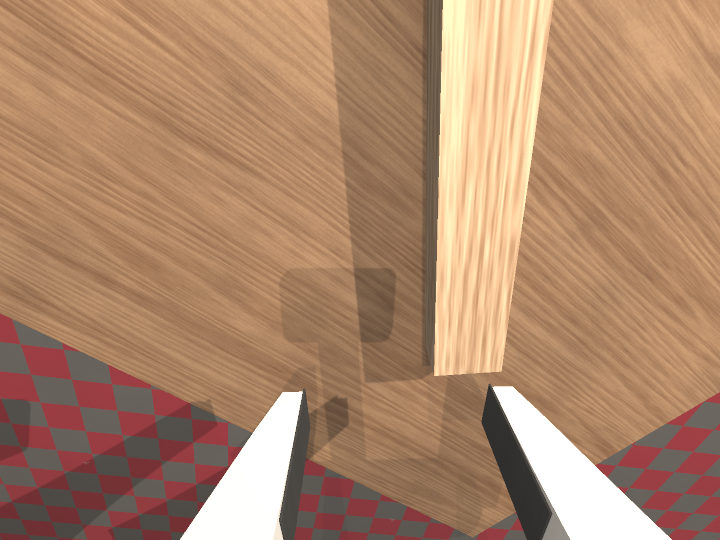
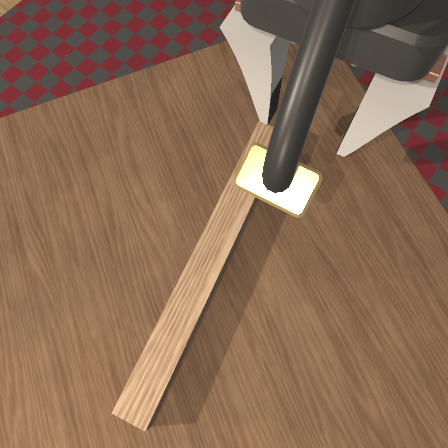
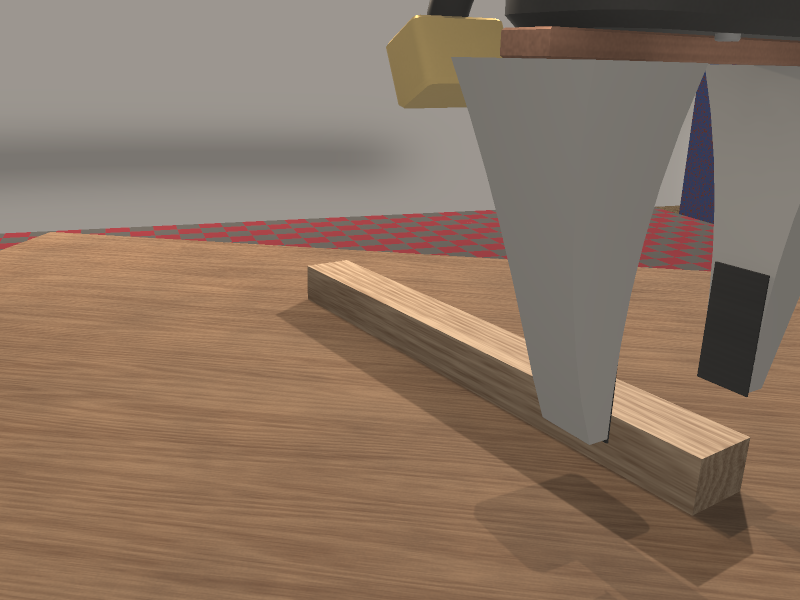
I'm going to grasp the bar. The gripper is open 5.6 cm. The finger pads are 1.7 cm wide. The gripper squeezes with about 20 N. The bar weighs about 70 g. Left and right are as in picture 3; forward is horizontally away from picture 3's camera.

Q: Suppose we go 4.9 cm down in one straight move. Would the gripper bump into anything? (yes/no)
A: yes
